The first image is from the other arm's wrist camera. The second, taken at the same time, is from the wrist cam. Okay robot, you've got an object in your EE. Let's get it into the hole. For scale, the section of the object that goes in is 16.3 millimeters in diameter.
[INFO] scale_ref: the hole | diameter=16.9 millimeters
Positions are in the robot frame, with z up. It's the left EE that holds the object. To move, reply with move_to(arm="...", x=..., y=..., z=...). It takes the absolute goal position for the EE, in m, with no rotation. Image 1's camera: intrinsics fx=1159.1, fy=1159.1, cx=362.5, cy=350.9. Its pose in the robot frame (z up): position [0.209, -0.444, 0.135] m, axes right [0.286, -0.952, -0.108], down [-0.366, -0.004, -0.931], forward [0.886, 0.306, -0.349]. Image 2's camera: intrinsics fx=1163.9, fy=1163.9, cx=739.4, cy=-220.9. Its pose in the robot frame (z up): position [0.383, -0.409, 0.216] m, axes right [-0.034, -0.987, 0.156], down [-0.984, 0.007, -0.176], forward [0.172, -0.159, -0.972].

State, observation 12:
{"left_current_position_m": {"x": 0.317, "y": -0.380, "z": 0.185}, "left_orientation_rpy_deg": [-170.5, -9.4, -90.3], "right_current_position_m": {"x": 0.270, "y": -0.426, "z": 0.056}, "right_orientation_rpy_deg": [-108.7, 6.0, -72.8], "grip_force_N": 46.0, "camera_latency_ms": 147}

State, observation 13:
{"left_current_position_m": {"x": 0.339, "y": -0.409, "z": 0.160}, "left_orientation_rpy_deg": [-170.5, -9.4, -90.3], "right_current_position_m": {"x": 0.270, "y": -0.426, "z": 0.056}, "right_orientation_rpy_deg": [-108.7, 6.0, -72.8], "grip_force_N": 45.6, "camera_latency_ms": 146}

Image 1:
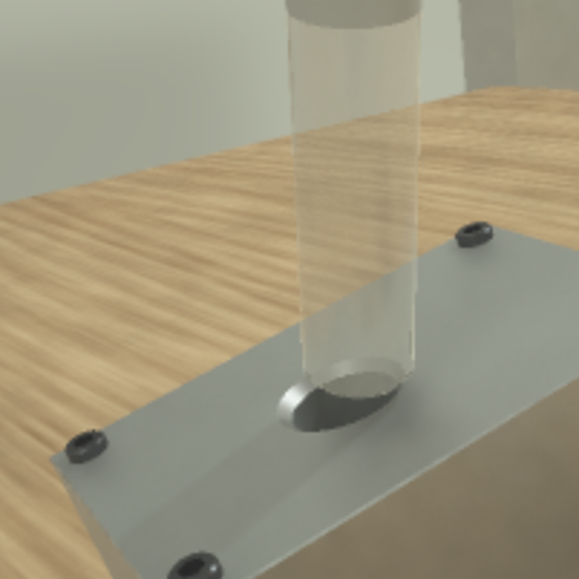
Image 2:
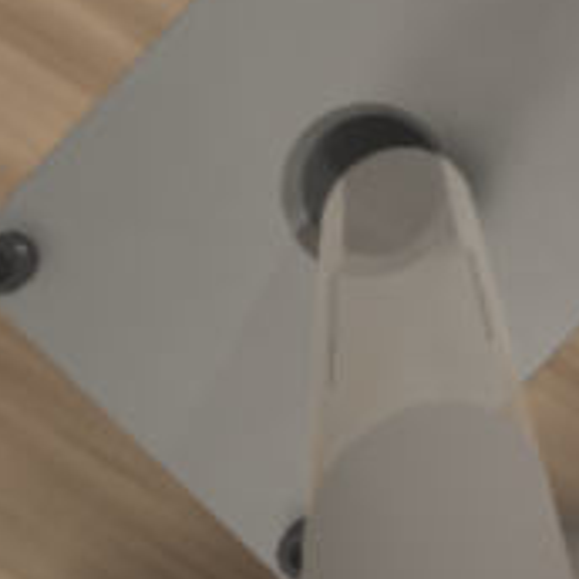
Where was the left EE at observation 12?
{"x": 0.317, "y": -0.380, "z": 0.185}

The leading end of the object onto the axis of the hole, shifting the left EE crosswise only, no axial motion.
move_to(arm="left", x=0.341, y=-0.404, z=0.159)

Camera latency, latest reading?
146 ms
